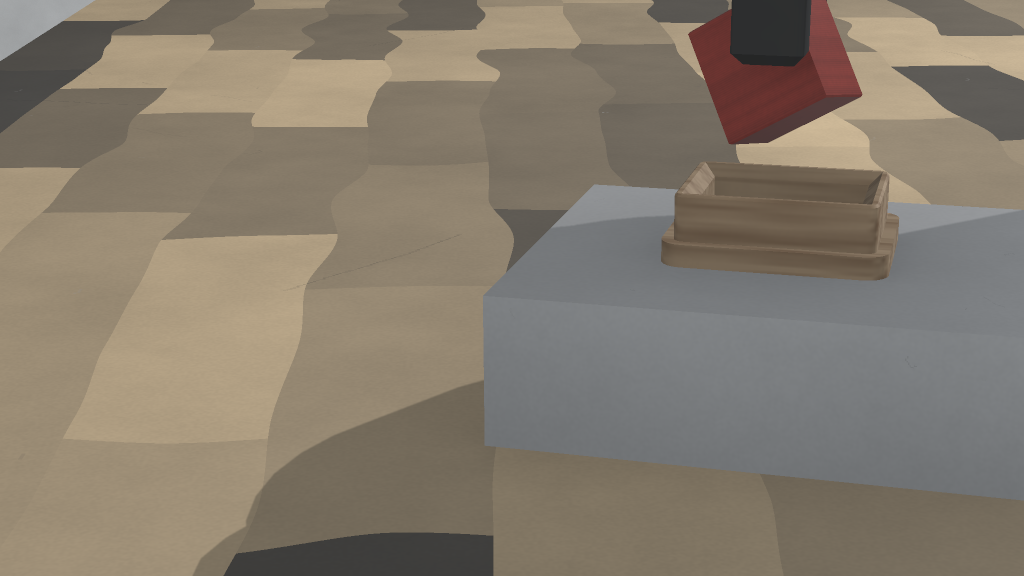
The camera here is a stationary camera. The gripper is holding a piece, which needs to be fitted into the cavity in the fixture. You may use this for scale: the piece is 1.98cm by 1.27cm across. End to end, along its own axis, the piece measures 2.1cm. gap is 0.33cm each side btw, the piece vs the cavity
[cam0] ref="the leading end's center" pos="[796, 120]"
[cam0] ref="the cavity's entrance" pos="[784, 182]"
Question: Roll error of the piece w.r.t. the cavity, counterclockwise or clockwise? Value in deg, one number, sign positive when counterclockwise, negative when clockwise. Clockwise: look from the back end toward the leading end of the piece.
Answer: -21

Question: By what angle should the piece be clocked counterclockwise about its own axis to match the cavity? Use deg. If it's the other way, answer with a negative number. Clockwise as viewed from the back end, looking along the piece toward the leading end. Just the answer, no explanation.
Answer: 21

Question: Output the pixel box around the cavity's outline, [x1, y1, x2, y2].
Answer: [695, 165, 870, 200]

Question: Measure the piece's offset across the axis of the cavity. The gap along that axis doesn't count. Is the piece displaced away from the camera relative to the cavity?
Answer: Yes

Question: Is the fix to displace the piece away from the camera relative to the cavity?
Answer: No

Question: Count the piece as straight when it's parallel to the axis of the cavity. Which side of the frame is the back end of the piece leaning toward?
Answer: Left

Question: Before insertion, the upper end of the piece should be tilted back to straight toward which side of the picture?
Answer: Right

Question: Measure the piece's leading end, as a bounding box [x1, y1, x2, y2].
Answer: [729, 96, 863, 145]

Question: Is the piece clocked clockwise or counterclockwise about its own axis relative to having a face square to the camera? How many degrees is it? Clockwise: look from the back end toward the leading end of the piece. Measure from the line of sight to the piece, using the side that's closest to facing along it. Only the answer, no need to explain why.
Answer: Clockwise, 27 degrees

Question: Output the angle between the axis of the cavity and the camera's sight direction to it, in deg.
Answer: 77 degrees

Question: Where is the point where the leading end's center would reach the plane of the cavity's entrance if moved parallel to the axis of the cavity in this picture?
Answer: [793, 175]

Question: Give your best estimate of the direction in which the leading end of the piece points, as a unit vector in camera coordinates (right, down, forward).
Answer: [0.32, 0.93, -0.15]

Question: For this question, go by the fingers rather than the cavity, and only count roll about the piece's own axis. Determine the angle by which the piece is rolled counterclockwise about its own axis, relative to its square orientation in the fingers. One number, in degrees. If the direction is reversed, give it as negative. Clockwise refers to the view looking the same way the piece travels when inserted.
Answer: -16

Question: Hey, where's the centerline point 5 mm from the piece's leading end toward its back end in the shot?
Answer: [785, 93]

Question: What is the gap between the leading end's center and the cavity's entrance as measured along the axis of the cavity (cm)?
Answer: 0.9 cm

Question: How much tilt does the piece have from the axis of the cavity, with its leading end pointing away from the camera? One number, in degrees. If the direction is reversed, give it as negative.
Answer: -23

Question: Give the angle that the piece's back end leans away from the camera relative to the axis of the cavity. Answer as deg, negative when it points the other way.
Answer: 23

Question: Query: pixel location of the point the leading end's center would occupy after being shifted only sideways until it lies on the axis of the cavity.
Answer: [786, 127]
